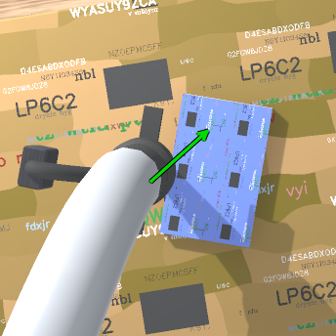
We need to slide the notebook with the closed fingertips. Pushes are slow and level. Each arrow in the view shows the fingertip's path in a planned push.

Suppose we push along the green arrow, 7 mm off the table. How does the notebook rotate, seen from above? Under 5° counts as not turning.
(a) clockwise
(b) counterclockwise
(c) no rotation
a
